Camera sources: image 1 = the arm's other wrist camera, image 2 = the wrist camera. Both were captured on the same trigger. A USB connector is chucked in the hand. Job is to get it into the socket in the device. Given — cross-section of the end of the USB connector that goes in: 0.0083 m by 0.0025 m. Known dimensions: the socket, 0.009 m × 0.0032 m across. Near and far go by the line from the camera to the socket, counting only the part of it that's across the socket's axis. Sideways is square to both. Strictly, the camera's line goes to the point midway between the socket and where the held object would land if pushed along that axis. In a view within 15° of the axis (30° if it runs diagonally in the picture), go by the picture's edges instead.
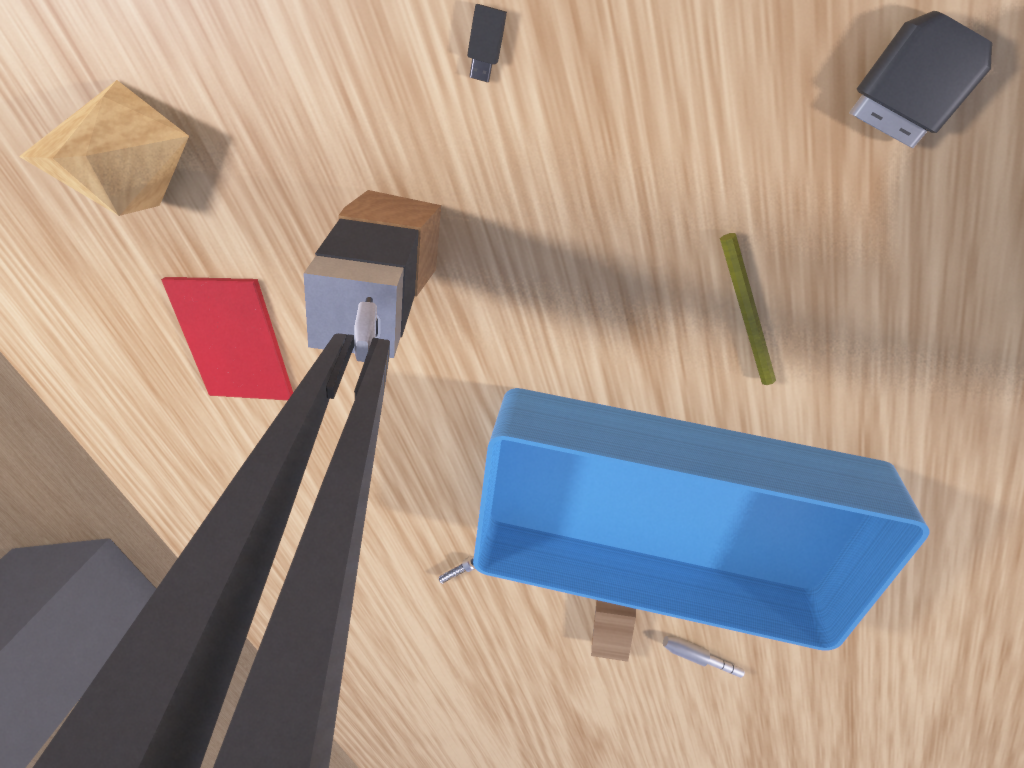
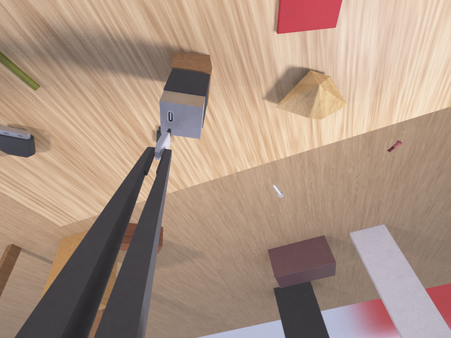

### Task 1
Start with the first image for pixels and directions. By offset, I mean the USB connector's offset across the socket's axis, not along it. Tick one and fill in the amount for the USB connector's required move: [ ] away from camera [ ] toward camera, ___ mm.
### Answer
Away from camera, 10 mm

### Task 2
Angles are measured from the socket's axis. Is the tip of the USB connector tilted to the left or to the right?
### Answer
The tip is tilted to the left.

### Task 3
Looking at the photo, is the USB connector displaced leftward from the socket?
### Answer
Yes
